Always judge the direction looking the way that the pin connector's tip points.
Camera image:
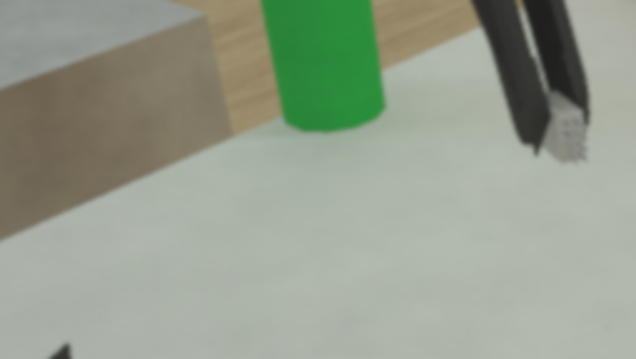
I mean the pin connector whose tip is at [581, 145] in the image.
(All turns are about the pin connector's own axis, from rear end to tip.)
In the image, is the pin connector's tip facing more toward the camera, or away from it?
Toward
